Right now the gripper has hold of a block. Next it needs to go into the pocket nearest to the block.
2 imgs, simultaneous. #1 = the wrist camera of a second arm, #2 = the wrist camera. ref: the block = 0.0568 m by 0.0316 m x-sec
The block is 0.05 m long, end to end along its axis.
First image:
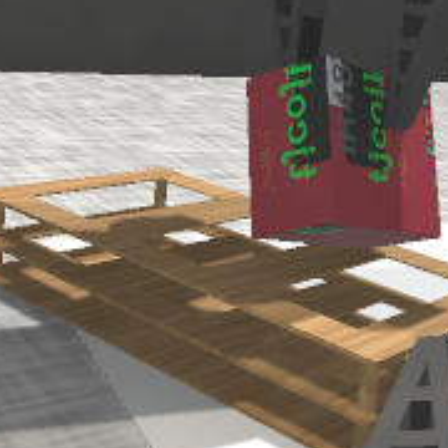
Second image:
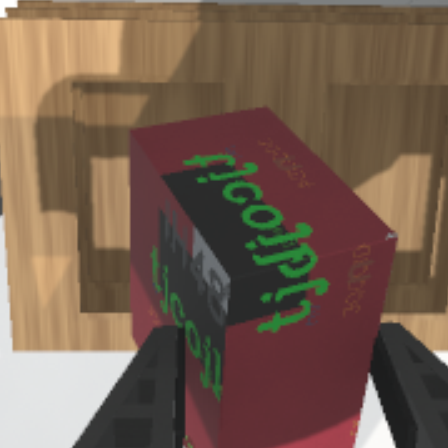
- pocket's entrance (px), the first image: x=374, y=285
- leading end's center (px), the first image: x=351, y=238
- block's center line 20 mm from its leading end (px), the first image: x=347, y=175
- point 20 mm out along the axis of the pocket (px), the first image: x=382, y=223
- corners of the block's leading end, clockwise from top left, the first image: x=251, y=238, x=334, y=223, x=441, y=237, x=364, y=249
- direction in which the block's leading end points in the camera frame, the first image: [0.07, 0.97, -0.24]
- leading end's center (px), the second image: x=195, y=225
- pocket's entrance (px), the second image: x=149, y=204
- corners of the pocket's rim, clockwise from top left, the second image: x=71, y=81, x=224, y=83, x=219, y=314, x=80, y=314
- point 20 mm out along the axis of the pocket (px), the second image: x=144, y=238
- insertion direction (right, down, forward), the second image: [-0.03, -0.32, 0.95]
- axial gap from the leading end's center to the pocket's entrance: 12 mm
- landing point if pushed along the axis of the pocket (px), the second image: x=195, y=205
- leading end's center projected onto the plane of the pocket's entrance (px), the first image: x=346, y=275

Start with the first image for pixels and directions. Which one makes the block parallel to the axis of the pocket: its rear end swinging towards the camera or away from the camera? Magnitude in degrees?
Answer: 23.9 degrees towards

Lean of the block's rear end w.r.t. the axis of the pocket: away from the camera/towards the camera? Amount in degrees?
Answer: 23.9 degrees away

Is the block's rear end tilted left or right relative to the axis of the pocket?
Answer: left

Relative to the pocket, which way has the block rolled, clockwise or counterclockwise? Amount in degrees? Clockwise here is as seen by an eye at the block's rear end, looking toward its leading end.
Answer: 1.2 degrees counterclockwise

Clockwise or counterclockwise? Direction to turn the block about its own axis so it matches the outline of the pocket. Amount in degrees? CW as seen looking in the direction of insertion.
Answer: 1.2 degrees clockwise

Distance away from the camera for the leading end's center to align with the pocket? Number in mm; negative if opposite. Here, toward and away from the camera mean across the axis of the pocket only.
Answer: -7
